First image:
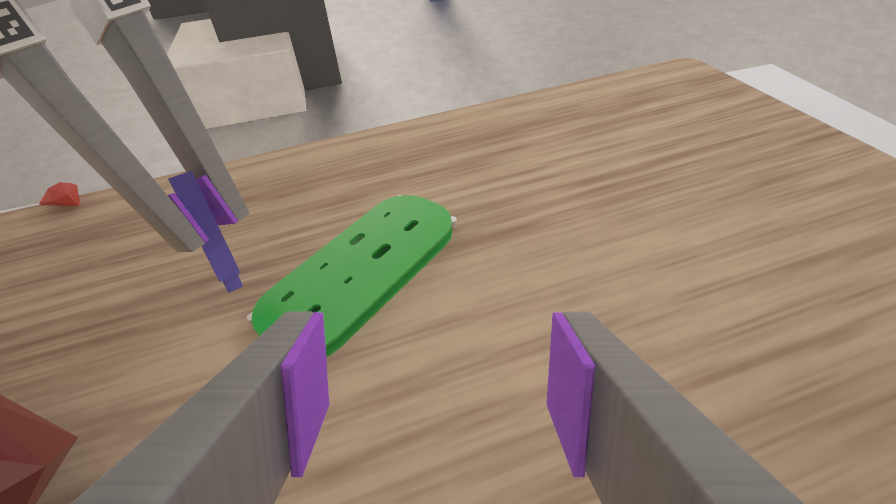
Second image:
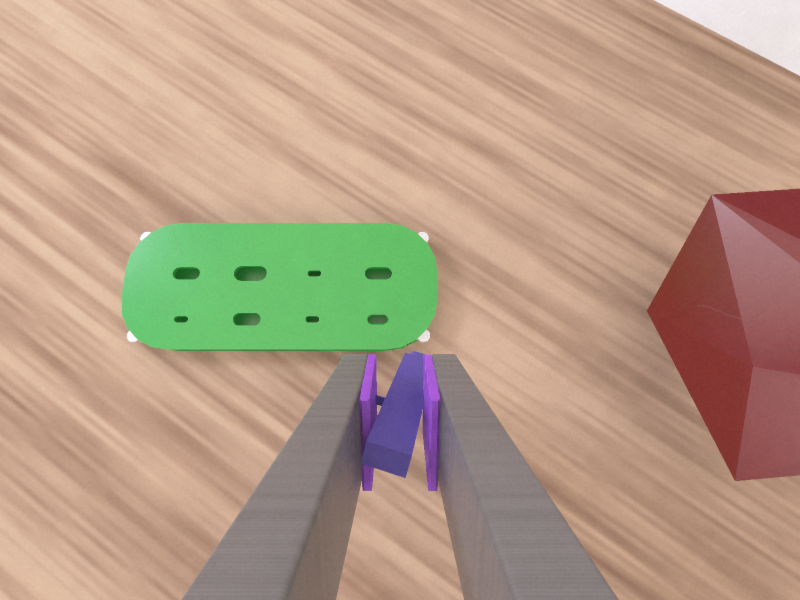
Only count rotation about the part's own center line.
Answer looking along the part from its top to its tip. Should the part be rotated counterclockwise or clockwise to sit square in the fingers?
counterclockwise
